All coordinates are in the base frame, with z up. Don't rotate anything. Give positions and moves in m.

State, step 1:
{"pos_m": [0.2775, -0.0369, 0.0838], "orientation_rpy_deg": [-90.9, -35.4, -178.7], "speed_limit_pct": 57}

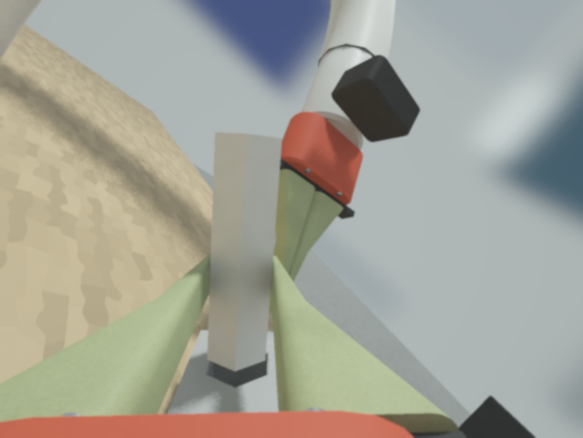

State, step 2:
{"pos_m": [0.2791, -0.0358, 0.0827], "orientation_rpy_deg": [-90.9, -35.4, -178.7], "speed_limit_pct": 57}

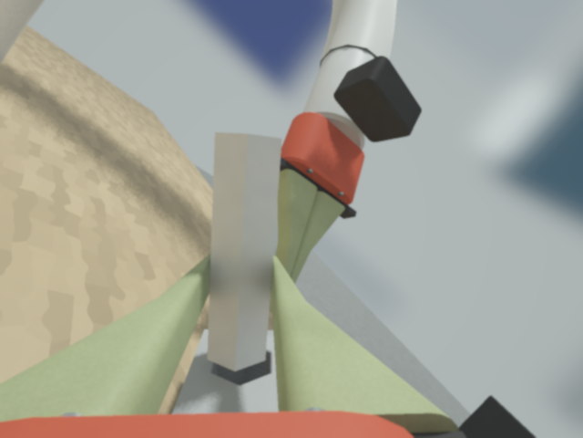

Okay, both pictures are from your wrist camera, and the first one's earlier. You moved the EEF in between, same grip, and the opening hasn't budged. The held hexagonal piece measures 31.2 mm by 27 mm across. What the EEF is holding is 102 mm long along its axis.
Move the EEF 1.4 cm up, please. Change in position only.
[0.0000, 0.0000, 0.0140]
